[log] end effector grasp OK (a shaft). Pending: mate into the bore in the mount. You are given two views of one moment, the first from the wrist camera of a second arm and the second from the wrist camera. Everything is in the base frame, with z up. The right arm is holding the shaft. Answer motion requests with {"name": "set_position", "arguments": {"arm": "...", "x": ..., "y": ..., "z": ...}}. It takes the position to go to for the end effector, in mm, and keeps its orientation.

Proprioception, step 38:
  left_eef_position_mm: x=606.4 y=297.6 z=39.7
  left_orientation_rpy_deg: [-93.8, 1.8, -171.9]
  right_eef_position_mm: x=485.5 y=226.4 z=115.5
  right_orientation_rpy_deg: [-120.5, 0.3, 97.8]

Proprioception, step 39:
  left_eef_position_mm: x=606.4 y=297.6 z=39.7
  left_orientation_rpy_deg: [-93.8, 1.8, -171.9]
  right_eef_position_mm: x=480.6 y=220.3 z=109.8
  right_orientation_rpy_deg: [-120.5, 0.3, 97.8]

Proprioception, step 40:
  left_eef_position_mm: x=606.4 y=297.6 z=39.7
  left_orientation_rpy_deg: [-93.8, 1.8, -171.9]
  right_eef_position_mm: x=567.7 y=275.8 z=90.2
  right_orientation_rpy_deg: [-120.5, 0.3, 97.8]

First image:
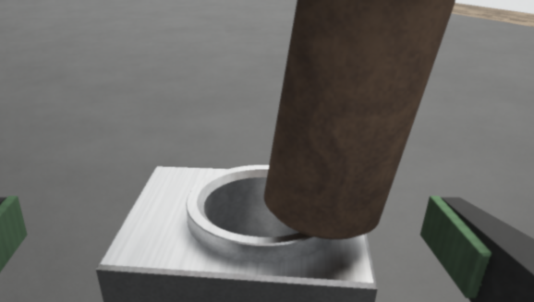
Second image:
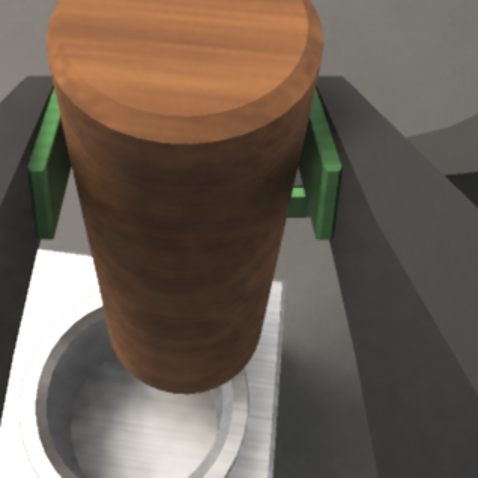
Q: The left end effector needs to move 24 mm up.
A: {"name": "set_position", "arguments": {"arm": "left", "x": 606.4, "y": 297.6, "z": 63.7}}
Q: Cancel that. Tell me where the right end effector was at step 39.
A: x=480.6 y=220.3 z=109.8
